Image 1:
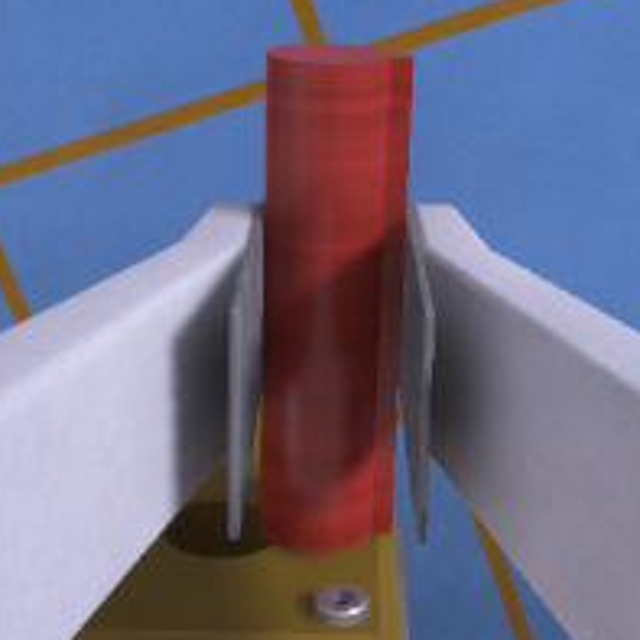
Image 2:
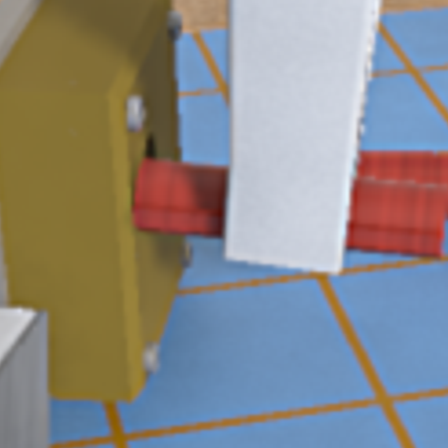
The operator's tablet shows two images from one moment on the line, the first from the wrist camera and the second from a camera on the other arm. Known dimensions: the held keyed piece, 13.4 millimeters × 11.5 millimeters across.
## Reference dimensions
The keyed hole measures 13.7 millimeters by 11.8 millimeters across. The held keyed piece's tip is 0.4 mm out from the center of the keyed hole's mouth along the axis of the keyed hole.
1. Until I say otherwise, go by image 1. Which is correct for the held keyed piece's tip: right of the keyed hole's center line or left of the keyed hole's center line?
right
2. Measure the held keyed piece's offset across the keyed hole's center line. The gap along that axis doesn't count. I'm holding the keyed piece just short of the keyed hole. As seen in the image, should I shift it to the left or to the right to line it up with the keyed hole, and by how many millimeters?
To the left, 9.4 mm
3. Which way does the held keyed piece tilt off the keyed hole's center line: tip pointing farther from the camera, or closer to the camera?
closer
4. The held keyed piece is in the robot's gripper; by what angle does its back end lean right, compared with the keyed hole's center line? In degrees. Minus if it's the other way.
1
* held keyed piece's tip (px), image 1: [316, 525]
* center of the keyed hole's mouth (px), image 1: [222, 525]
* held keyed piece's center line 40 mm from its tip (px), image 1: [327, 139]
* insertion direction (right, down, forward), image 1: [-0.02, 0.93, 0.37]
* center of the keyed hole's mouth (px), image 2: [150, 170]
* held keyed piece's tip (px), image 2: [142, 195]
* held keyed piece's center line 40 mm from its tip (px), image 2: [393, 218]
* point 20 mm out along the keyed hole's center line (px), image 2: [272, 175]
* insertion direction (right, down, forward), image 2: [-1.00, -0.05, 0.08]
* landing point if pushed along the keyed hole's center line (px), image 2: [139, 194]
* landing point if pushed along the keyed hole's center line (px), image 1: [316, 529]
